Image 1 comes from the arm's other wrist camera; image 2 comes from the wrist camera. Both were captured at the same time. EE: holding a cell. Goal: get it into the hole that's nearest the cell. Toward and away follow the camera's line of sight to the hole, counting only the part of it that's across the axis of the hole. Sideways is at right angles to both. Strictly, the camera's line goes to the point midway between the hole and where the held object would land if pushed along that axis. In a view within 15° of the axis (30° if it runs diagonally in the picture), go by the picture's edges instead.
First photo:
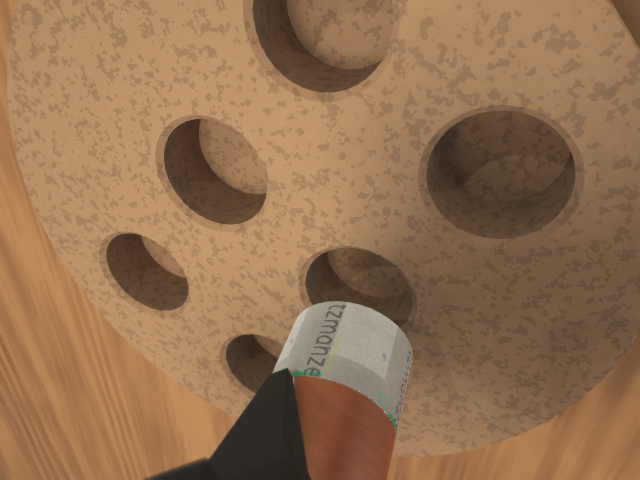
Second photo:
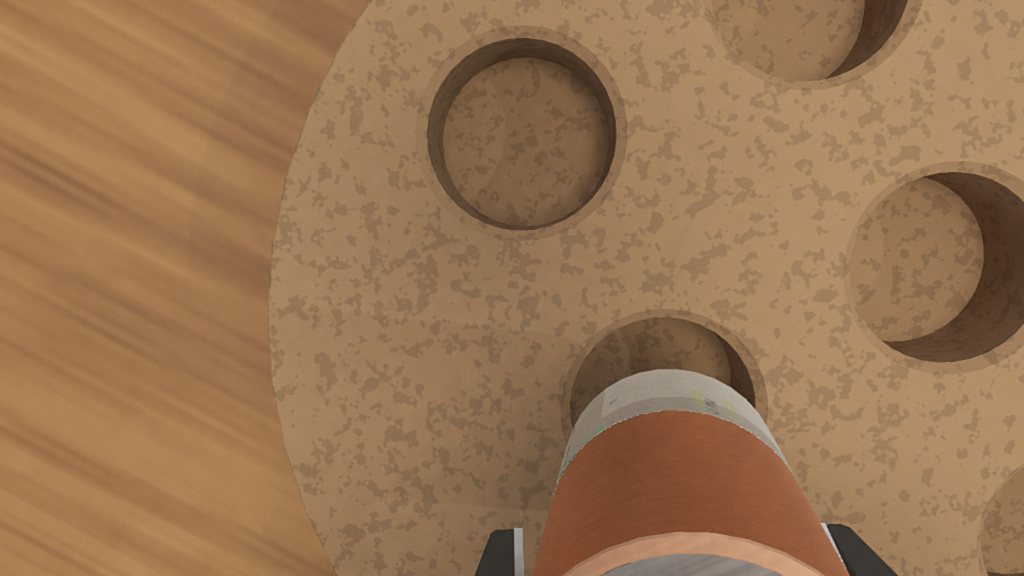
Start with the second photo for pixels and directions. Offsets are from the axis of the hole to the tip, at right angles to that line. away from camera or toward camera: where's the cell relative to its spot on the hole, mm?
away from camera, 3.3 mm

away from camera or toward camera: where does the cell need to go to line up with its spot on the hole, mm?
toward camera, 3.3 mm

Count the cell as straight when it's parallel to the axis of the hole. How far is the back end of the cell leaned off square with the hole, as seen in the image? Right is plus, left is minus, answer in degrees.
-5.4°

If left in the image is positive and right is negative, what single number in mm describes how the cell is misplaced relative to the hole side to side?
+3.3 mm

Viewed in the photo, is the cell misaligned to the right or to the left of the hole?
Left

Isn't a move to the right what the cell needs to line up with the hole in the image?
Yes

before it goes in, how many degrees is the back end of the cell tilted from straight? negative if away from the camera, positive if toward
+2.5°
